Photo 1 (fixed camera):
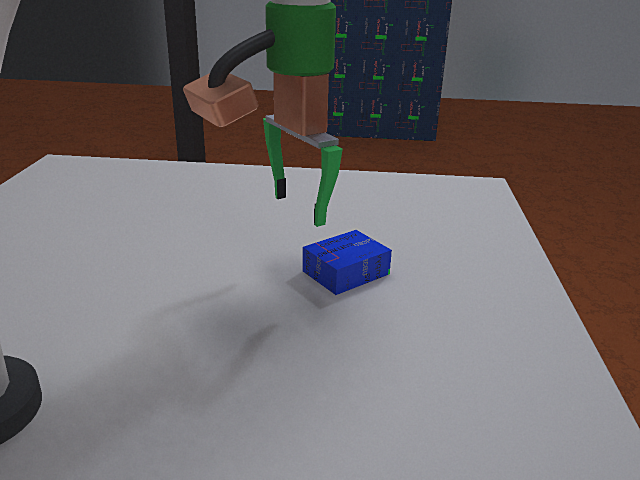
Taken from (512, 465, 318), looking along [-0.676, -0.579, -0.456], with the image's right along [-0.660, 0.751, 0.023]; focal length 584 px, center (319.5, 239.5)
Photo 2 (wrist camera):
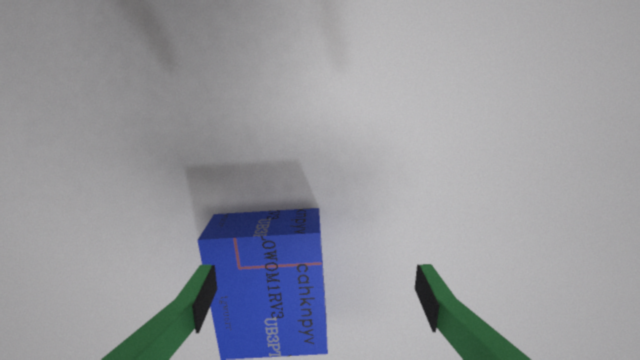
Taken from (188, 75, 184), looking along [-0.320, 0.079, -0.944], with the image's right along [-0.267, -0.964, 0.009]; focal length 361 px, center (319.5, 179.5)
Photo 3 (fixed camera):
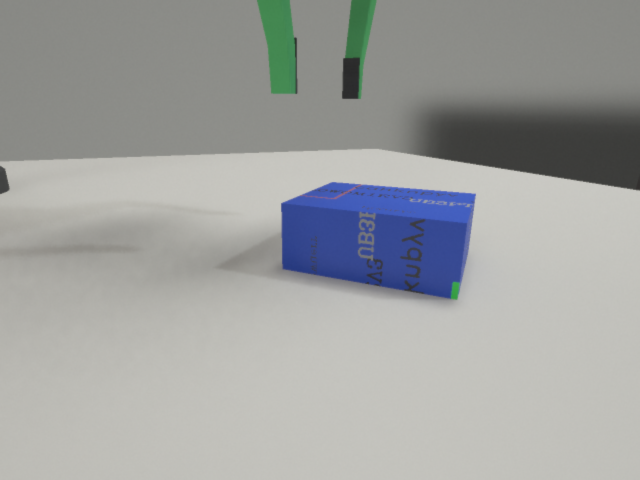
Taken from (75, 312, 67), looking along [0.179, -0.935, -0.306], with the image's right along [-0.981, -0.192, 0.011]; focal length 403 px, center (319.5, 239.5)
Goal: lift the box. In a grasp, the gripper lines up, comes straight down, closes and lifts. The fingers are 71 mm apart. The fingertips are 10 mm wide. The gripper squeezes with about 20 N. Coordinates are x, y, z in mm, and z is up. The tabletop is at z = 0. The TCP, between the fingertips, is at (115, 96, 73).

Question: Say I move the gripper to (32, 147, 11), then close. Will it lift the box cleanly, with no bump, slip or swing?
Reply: No

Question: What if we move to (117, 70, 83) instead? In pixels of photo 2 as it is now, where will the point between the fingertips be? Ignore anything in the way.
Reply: (390, 271)

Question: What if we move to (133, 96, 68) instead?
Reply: (302, 225)
